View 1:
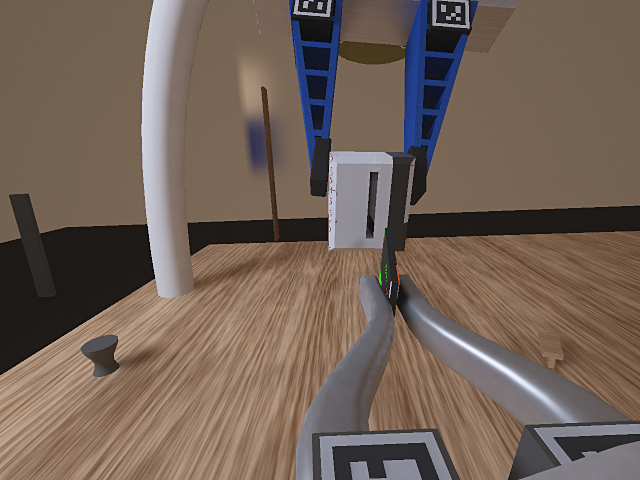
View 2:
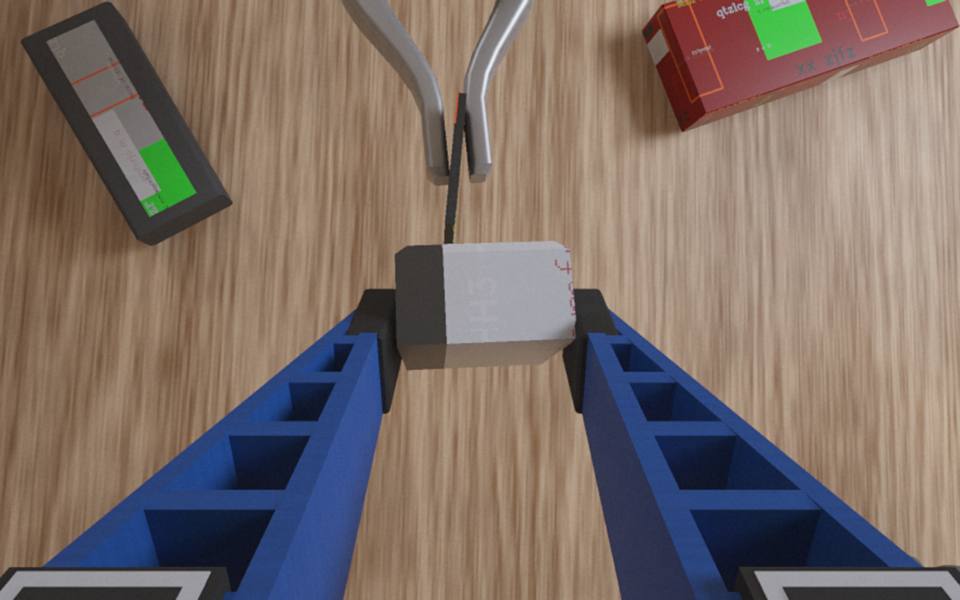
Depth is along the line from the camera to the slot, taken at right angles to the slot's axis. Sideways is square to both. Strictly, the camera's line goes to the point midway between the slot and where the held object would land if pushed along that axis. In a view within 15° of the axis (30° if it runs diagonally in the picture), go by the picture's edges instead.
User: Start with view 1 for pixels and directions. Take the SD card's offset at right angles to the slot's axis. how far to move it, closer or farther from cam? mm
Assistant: closer, 16.3 mm
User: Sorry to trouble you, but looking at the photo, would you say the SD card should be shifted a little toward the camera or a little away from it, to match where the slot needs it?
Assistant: toward
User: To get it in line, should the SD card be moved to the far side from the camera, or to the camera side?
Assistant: To the camera side, 16.3 mm.
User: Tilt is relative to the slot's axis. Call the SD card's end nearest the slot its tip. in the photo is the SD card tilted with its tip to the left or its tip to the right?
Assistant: right
